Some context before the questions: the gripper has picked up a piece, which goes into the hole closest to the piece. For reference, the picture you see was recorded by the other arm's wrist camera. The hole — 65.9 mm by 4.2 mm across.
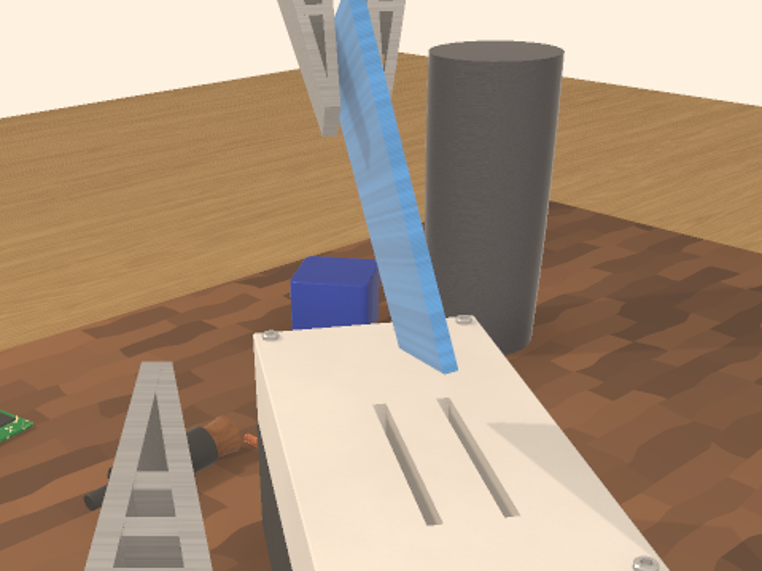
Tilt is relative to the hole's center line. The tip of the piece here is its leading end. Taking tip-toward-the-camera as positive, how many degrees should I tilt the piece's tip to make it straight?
-16 degrees

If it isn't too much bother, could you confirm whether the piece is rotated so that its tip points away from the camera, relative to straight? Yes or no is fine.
No

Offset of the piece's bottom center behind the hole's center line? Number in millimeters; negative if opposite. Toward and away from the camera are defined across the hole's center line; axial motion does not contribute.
-2.0

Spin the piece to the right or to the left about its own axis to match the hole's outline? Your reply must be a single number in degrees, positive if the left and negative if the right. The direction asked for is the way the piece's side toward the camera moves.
-2

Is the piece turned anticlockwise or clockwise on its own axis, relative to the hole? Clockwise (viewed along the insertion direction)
clockwise

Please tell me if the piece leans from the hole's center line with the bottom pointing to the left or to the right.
right

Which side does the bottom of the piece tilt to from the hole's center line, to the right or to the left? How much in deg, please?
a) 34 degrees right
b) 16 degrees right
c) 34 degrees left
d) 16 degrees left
b

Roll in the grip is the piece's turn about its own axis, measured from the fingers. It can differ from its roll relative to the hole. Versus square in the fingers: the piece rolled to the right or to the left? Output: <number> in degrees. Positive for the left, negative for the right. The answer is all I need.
-1

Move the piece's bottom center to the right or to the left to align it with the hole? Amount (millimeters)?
4.7 mm left

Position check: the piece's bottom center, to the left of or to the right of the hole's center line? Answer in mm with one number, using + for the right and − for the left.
4.7

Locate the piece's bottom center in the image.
(425, 358)

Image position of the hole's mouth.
(404, 458)

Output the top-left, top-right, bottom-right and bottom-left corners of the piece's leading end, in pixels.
(399, 348), (410, 345), (458, 370), (443, 375)

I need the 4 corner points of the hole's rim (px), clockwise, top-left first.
(372, 404), (385, 403), (443, 524), (426, 526)

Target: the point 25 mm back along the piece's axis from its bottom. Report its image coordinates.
(400, 262)

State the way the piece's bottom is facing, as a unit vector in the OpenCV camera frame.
[0.27, 0.94, 0.20]

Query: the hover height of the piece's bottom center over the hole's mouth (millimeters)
30.9

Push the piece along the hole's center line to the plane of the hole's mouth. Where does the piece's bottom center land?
(421, 462)

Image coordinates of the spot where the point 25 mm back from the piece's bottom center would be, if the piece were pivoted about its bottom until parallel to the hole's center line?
(428, 264)

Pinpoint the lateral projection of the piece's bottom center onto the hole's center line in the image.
(406, 354)

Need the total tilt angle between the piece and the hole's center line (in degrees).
23
